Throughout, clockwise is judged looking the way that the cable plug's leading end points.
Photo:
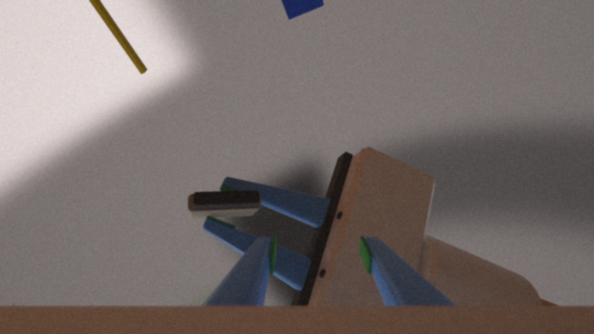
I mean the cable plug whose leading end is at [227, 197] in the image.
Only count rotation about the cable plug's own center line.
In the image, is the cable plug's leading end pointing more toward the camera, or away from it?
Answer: Toward
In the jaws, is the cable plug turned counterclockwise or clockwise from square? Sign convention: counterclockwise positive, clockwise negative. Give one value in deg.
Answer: -25
